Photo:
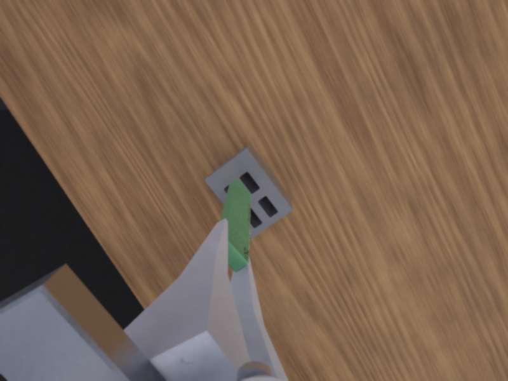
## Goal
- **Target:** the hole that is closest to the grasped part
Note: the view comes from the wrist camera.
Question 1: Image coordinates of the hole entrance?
[249, 182]
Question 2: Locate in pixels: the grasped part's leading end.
[240, 189]
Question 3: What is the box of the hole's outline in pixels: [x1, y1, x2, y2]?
[238, 171, 260, 194]
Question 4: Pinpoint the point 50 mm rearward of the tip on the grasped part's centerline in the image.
[235, 220]
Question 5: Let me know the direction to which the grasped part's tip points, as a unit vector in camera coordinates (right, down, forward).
[0.00, -0.32, 0.95]
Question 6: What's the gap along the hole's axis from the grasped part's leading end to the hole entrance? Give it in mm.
Unclear when looking along the axis: probably 2 to 26 mm. A look from the side would settle it.
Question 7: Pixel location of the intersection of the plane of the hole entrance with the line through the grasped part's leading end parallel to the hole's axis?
[243, 182]
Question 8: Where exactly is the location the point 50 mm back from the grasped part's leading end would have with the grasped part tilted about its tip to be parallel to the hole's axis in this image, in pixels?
[230, 211]
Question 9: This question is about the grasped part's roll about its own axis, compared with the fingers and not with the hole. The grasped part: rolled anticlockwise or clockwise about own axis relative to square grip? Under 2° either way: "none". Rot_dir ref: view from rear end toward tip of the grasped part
Anticlockwise
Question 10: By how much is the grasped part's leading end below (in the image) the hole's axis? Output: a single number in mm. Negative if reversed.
-0.1
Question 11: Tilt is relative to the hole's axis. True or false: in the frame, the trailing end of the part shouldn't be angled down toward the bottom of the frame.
True
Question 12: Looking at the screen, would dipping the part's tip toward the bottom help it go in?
Yes
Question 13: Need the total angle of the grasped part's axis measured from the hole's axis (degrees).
6°
